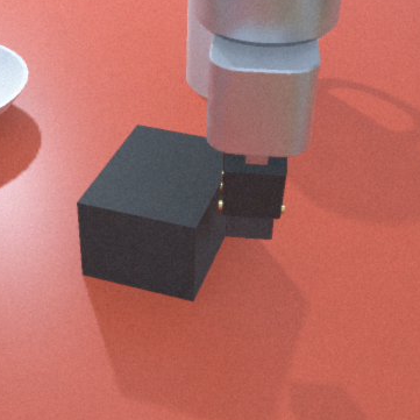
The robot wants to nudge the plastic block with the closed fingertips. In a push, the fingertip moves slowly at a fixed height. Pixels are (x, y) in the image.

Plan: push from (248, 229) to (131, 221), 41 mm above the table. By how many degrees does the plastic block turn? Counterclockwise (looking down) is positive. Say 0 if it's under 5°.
-44
